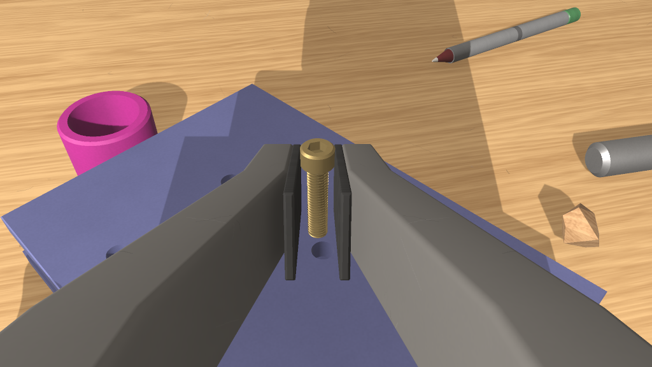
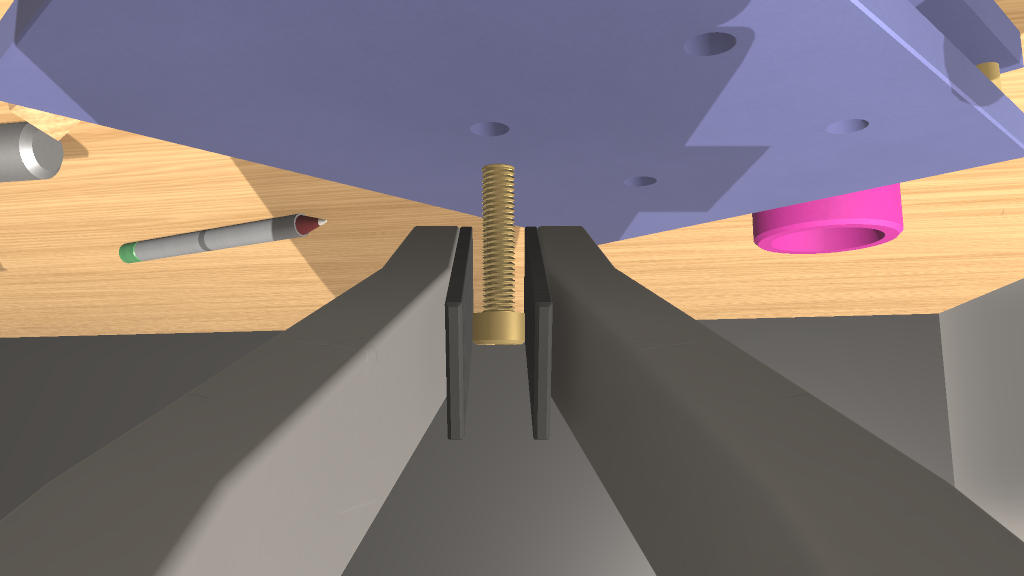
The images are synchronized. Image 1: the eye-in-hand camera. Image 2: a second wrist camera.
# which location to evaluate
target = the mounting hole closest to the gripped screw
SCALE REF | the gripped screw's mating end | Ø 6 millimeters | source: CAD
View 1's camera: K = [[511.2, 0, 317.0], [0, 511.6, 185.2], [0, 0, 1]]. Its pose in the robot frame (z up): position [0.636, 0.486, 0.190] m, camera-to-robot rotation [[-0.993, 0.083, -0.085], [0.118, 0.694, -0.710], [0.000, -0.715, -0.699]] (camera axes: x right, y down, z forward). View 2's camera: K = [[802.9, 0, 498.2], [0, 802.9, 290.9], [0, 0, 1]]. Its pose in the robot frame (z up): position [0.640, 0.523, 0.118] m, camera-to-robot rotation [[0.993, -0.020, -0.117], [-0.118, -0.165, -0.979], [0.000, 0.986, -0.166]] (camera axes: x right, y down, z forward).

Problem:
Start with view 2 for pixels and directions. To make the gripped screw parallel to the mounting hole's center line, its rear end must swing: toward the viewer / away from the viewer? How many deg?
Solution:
toward, 3.9°

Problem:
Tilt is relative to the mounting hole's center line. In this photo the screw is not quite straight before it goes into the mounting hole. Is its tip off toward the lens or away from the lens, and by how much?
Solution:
Toward the lens, 3.9°

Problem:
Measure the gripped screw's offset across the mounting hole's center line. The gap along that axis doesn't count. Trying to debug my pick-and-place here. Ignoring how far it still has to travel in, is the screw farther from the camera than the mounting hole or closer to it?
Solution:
Farther

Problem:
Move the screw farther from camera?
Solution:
No
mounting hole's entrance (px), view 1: (322, 250)
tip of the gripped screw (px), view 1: (317, 231)
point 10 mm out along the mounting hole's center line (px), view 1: (322, 228)
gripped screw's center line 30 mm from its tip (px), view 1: (317, 151)
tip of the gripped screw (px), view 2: (498, 167)
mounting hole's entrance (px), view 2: (489, 129)
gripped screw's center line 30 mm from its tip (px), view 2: (498, 336)
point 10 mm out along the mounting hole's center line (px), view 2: (489, 184)
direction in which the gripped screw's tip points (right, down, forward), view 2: [0.00, -1.00, 0.10]
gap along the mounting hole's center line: 6.3 mm
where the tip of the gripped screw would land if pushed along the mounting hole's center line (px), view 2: (498, 133)
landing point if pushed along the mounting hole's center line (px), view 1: (317, 245)
